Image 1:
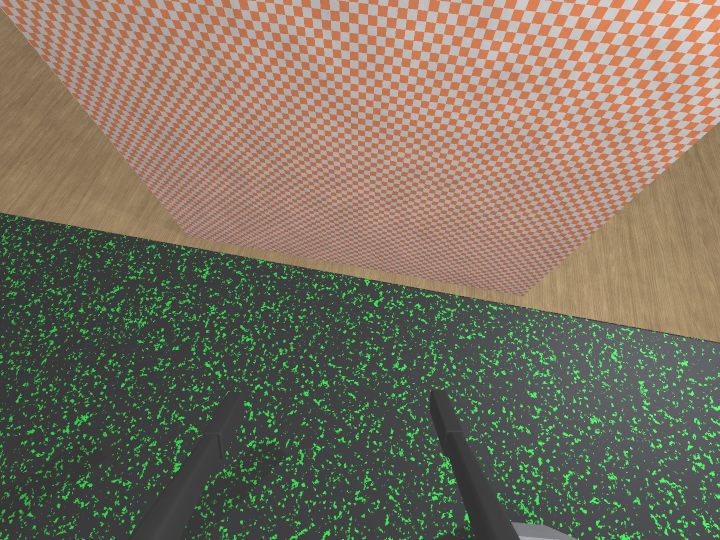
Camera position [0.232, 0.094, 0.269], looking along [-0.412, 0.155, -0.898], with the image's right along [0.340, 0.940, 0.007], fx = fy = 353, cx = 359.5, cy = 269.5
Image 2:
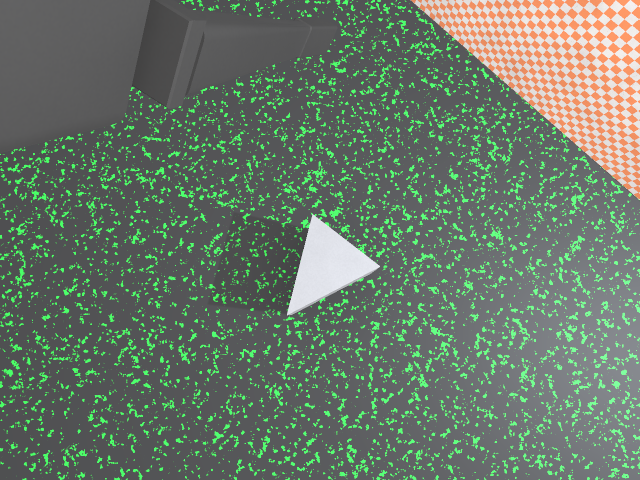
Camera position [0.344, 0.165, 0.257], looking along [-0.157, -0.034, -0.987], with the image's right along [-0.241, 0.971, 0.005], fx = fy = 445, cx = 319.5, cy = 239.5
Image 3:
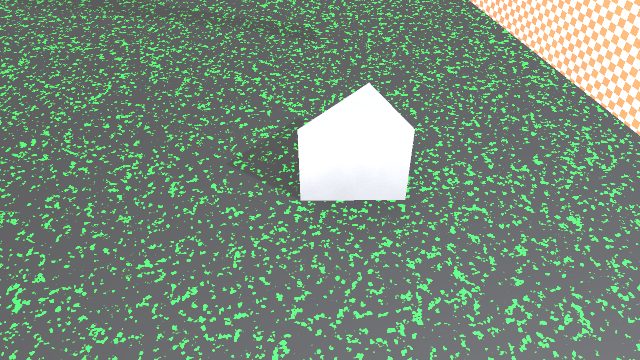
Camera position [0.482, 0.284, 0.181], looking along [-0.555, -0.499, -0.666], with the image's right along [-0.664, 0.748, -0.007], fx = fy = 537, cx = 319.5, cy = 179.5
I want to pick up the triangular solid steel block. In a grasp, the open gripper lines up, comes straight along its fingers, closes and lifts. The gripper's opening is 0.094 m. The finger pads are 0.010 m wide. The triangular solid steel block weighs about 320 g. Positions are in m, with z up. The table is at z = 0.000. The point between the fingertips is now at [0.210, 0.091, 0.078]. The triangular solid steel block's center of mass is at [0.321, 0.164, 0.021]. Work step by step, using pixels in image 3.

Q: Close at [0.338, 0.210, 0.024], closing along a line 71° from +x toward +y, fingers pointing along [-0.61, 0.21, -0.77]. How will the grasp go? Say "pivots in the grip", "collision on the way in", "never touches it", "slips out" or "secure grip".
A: Open fingertips: [360, 148] and [502, 292]
Their height above the table: 0.024 m
Way in: a finger hits the triangular solid steel block at [316, 130].
Answer: collision on the way in
